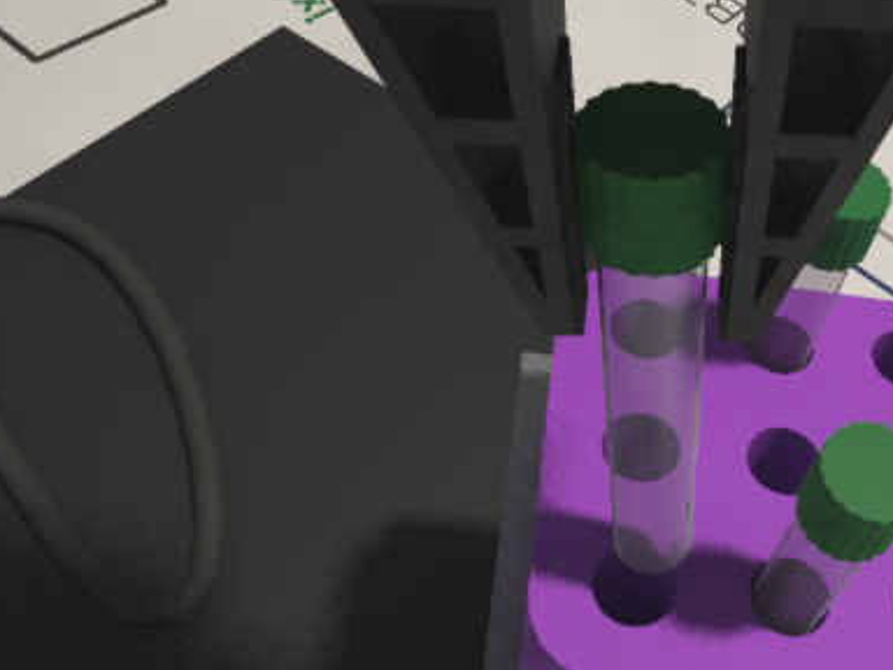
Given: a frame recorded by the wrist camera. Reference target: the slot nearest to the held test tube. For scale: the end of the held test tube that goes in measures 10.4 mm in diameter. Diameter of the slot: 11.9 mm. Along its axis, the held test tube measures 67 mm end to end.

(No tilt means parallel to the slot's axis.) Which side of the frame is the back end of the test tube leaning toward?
Left

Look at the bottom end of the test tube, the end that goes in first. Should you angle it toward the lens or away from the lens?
away

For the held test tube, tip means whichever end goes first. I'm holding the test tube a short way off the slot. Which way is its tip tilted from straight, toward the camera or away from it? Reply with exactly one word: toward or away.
toward

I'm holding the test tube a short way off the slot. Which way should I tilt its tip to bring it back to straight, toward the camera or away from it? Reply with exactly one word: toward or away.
away

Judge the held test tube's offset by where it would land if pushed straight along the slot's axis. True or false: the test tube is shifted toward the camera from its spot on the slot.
False

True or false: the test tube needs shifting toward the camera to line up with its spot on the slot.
True

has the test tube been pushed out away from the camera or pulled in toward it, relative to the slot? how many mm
pushed out away from the camera, 3.7 mm
